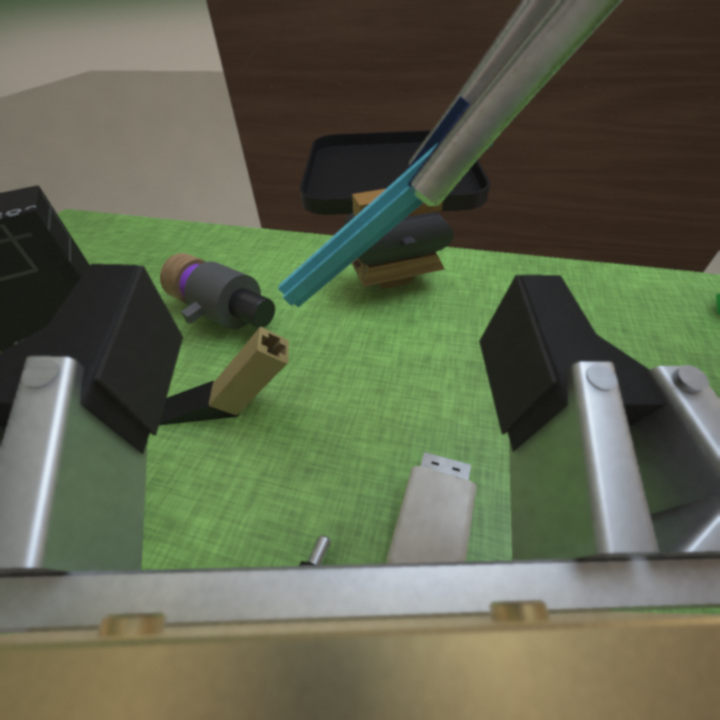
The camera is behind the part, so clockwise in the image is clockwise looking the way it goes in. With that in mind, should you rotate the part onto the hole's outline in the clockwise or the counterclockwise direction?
Rotate it in the counterclockwise direction.
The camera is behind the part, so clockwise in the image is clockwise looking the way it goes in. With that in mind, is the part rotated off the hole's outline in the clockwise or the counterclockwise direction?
It's rotated off in the clockwise direction.
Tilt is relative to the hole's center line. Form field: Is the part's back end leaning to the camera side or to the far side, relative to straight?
The back end leans 7° to the far side.
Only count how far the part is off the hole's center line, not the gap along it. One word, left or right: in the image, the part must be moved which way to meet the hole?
right
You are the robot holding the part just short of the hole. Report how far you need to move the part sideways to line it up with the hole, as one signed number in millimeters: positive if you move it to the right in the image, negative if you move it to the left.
+8.4 mm
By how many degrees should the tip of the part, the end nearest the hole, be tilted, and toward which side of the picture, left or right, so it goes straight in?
8° to the right
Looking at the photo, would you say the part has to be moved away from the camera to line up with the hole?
Yes
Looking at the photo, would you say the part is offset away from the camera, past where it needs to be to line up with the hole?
No
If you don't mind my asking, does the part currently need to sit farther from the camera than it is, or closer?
farther
